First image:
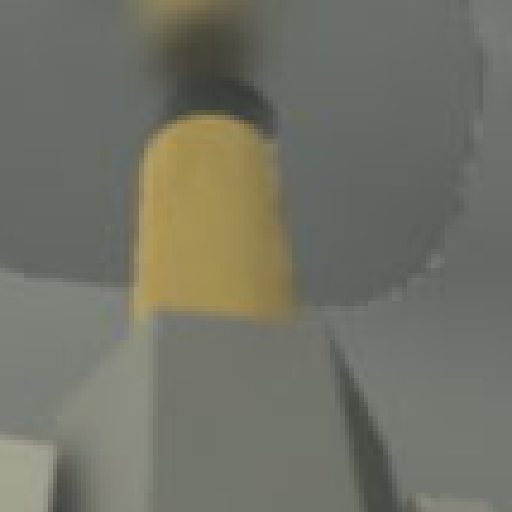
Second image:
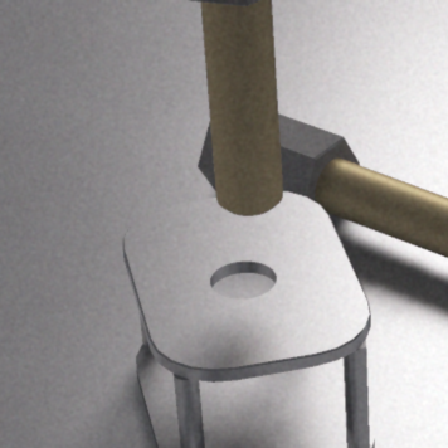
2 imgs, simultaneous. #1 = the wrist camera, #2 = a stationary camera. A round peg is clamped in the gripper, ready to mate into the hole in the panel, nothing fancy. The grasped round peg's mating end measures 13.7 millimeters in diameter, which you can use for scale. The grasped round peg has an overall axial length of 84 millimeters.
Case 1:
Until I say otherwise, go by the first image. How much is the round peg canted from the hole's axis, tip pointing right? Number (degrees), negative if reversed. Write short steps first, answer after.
Tip at (209, 169)
50 mm back along its center line: (221, 429)
If it were straight, that would be at (221, 429)
The difference has a component of 0.0 px right
At about 13.77 px/mm, that's 0.0 / 13.77 = 0.0 mm
Its rear end leans asin(0.0 / 50) = 0° that way
Final answer: 0
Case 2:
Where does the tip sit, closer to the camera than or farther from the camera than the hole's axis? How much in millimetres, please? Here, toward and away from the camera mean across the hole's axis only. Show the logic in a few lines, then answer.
The first image: tip at (209, 169), hole at (216, 132)
The second image: tip at (250, 202), hole at (243, 279)
Let g be the gap along the axis, d the offset away from the first image's camera, and s the offset to the right in the first image
s ≈ -1.0 mm
In the first image it looks 3.9 mm out along the axis: 0.38 g + 0.92 d + 0.01 s = 3.9
In the second image it looks 15.7 mm out along the axis: 0.83 g - 0.19 d - 0.53 s = 15.7
Solving: g = 17.6 mm, d = -3.0 mm
Final answer: closer, 3.0 mm
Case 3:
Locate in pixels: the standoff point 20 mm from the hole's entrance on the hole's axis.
(220, 204)
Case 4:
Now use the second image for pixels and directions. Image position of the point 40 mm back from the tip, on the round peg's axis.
(238, 27)
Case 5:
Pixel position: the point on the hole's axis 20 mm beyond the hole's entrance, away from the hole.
(237, 198)
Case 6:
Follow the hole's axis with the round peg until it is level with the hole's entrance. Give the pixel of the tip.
(255, 273)
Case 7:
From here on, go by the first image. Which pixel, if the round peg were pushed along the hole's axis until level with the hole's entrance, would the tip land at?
(206, 108)
